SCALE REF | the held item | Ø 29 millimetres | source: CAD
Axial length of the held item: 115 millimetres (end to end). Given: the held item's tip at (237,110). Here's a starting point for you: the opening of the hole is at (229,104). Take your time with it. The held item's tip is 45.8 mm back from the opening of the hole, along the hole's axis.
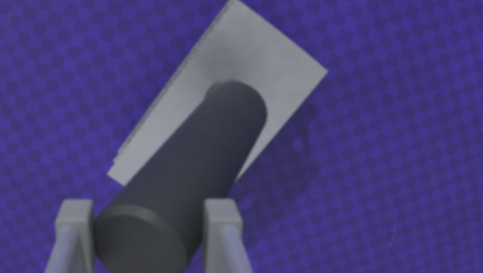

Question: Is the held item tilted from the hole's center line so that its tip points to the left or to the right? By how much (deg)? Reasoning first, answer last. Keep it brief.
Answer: Tip at (237,110)
50 mm back along its center line: (205,154)
If it were straight, that would be at (246,143)
The difference has a component of 38.9 px to the left
At about 2.7 px/mm, that's 38.9 / 2.7 = 14.4 mm
Its rear end leans asin(14.4 / 50) = 17° that way, so its tip points to the right
=> right, 17°

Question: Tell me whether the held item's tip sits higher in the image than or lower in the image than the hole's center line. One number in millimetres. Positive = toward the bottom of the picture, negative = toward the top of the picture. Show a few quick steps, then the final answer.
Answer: Tip at (237,110), hole at (229,104)
Gap along the axis ≈ 45.8 mm
Pushed straight in, it lands at (231,89)
Its miss has a component of 14.9 px toward the top of the picture
Scale that way ≈ 1.77 px/mm
Offset = 14.9 / 1.77 = 8.4 mm
=> -8.4

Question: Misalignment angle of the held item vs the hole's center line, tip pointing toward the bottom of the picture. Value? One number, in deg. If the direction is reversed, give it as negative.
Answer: -7
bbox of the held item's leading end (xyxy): [211, 84, 263, 134]
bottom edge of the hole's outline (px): (227,129)
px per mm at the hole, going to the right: 1.8
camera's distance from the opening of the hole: 28.0 cm
